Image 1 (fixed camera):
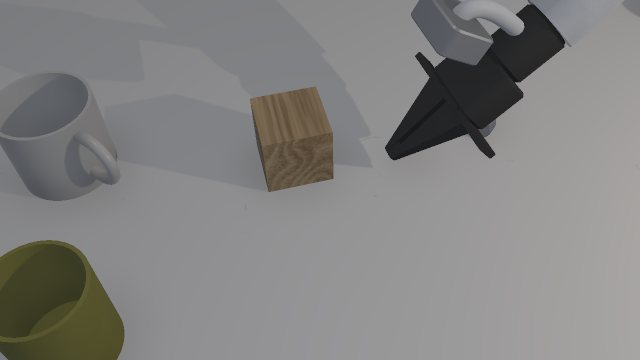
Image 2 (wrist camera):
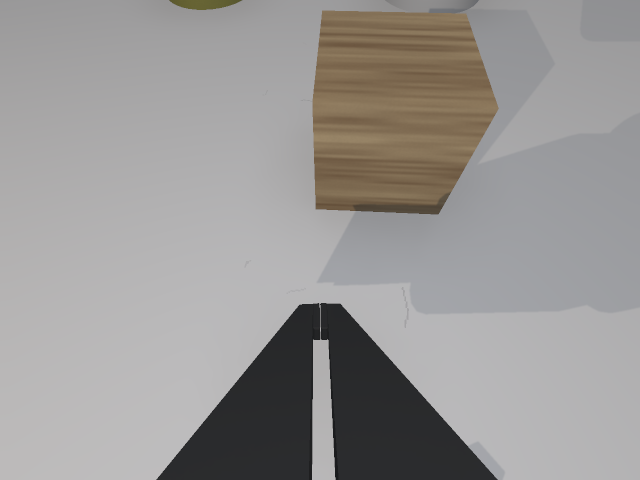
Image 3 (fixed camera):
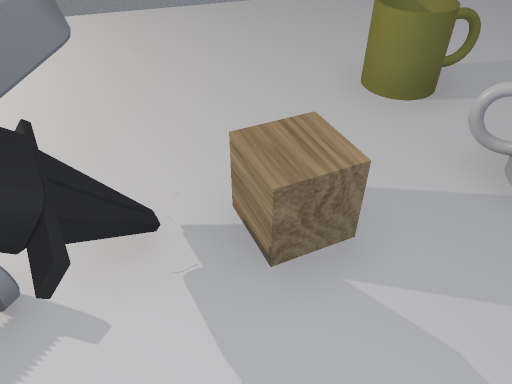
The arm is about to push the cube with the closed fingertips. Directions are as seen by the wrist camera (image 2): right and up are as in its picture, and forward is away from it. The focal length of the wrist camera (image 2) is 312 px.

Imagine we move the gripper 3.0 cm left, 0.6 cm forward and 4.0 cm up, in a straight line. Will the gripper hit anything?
No
